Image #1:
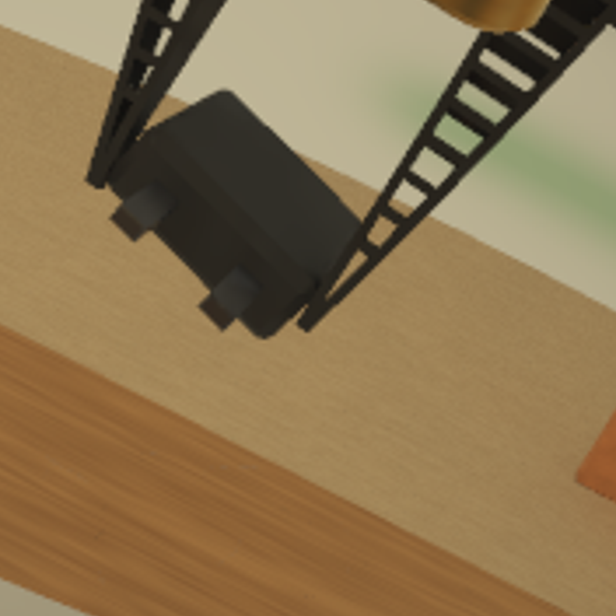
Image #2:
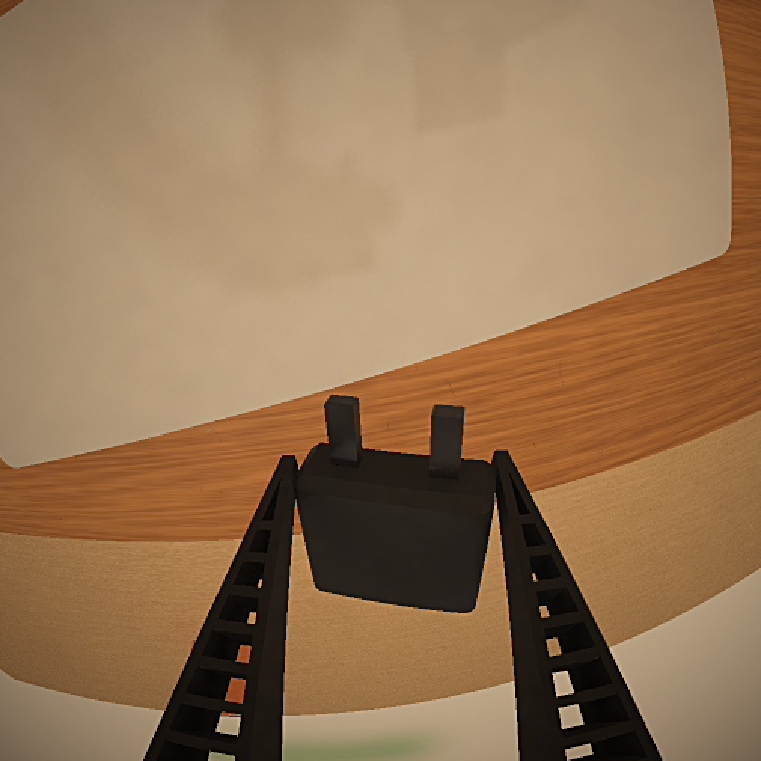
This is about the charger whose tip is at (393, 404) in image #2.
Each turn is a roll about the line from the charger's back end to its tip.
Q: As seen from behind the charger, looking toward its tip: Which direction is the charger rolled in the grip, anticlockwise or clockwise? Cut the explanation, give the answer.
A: Anticlockwise

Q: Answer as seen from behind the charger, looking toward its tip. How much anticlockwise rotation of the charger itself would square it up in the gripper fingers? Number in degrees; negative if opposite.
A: -12.6
